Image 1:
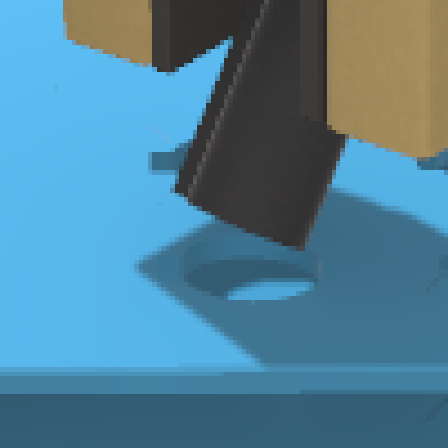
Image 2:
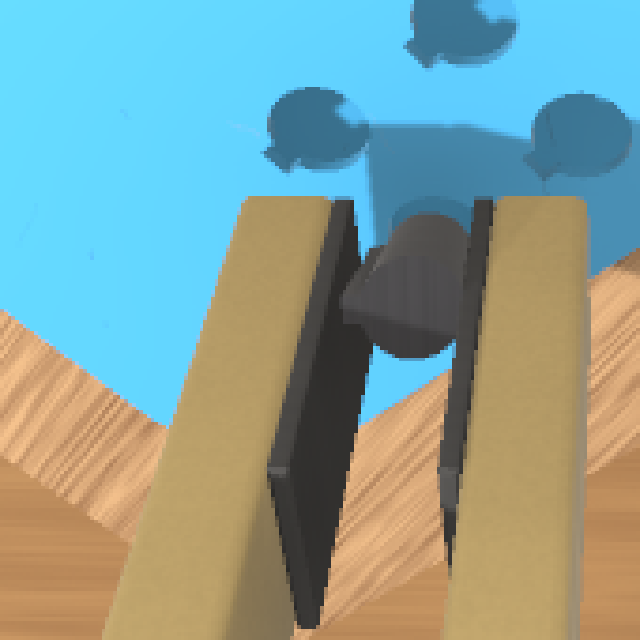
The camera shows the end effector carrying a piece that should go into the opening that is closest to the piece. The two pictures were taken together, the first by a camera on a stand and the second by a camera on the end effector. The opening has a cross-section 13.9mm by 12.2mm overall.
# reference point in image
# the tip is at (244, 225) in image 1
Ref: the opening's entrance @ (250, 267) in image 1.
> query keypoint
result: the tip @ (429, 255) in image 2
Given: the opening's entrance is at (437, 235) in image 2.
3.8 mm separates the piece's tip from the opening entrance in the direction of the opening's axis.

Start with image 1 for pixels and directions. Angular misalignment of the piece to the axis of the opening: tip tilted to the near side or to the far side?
Near side

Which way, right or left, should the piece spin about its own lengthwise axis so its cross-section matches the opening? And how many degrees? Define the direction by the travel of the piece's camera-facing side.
Right, 40 degrees

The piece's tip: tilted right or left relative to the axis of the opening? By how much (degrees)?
Left, 22 degrees

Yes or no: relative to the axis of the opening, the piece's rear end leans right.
Yes

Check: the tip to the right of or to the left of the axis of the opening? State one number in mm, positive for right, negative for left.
0
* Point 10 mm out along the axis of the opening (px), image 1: (249, 160)
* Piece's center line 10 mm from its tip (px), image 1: (288, 115)
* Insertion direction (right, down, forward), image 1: [0.05, 0.96, 0.29]
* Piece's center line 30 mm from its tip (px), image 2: (416, 297)
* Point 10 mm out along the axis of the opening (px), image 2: (427, 287)
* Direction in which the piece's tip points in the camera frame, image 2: [-0.08, -0.09, 0.99]
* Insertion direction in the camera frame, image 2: [0.02, -0.58, 0.81]
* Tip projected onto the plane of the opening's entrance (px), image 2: (433, 236)
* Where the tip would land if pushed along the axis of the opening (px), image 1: (245, 265)

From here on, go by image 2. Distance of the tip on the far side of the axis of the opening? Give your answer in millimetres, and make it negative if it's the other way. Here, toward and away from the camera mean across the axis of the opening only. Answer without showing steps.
0
